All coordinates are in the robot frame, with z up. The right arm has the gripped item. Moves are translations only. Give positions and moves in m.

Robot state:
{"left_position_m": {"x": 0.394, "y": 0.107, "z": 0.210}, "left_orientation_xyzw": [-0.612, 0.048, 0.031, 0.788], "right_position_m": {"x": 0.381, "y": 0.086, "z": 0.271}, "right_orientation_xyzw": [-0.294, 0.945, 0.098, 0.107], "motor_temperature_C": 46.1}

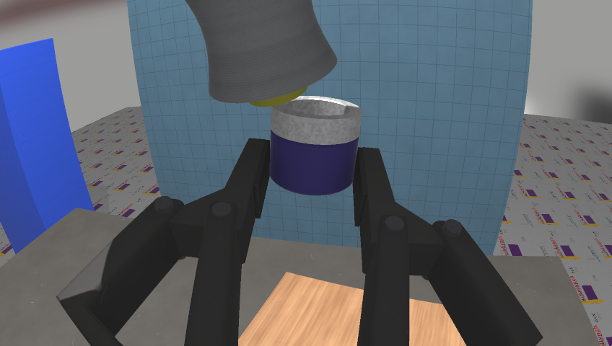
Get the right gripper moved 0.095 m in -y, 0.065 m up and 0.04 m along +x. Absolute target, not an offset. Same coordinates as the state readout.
{"x": 0.421, "y": -0.009, "z": 0.336}
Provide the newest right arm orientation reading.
[-0.294, 0.945, 0.098, 0.107]
